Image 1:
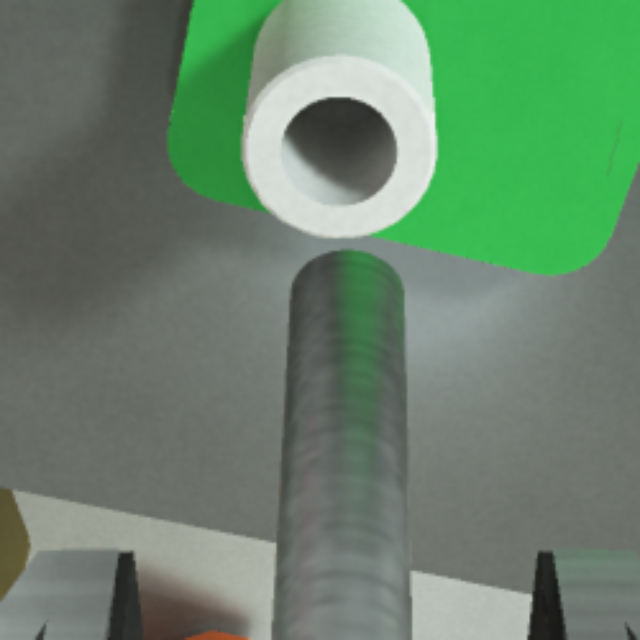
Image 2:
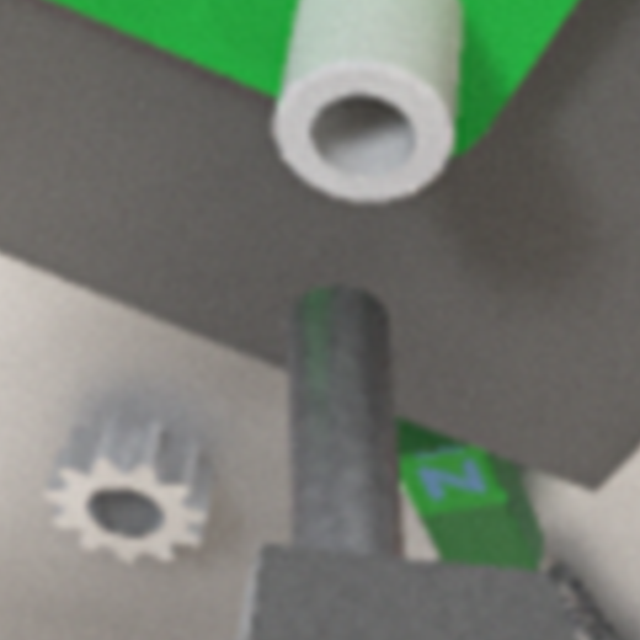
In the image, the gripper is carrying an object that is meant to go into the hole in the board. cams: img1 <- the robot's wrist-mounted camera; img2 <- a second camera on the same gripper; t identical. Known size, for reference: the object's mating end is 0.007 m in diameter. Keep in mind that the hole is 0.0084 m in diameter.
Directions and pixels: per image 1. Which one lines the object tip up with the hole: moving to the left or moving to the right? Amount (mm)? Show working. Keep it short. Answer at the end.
Tip at (347, 297), hole at (339, 152)
Gap along the axis ≈ 21.1 mm
Pushed straight in, it lands at (350, 152)
Its miss has a component of 11.0 px to the right
Scale that way ≈ 13.99 px/mm
Offset = 11.0 / 13.99 = 0.8 mm
Final answer: Left, 0.8 mm
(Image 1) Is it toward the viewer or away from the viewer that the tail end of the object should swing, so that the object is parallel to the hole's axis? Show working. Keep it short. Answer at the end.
Tip at (347, 297)
20 mm back along its center line: (343, 525)
If it were straight, that would be at (344, 484)
The difference has a component of 43.9 px away from the viewer
At about 15.42 px/mm, that's 43.9 / 15.42 = 2.8 mm
Its tail end leans asin(2.8 / 20) = 8° that way, so its tip points toward the viewer
Final answer: Toward
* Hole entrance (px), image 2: (363, 136)
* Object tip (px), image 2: (337, 321)
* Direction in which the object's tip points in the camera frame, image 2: [0.01, -0.64, 0.77]
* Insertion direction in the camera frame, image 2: [0.15, -0.62, 0.77]
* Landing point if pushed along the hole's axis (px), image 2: (365, 128)
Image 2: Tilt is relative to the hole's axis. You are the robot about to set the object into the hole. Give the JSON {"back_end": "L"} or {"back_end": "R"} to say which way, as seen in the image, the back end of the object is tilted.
{"back_end": "R"}
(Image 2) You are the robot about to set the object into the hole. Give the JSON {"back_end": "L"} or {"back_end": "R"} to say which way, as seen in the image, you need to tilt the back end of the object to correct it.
{"back_end": "L"}
